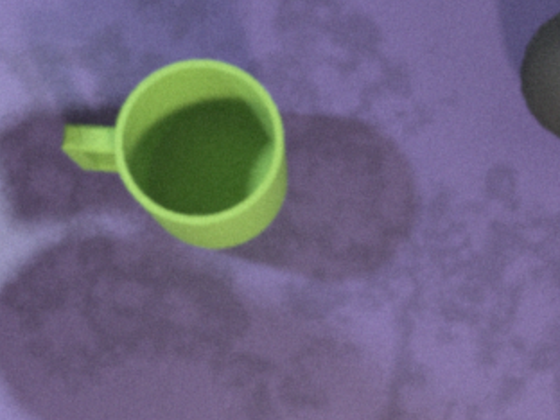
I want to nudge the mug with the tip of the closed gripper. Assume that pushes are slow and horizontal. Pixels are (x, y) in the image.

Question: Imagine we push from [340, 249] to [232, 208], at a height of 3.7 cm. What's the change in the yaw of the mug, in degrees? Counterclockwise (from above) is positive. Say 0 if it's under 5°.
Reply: -26

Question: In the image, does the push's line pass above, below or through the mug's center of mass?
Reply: Below it

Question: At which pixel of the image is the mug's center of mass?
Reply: [197, 161]

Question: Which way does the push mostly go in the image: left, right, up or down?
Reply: left
